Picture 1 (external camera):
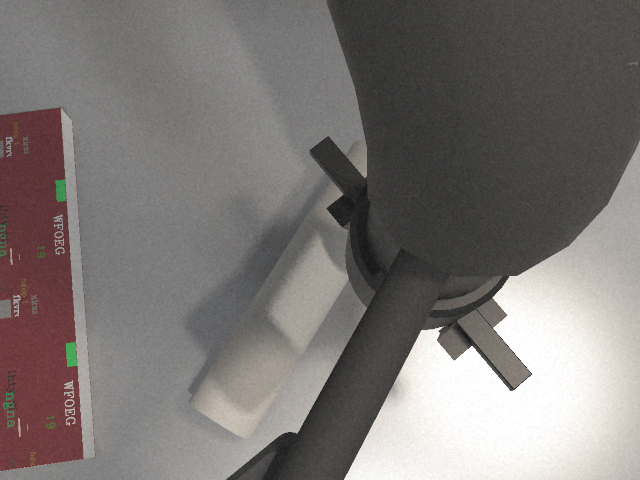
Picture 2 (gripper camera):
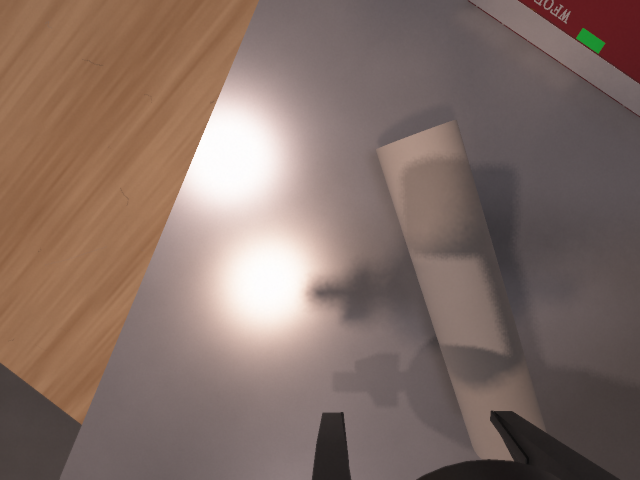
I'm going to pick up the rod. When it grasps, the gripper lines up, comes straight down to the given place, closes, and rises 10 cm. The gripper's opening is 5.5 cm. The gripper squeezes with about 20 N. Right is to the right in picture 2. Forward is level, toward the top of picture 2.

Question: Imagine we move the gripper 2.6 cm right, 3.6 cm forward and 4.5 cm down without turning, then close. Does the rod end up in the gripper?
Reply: Yes
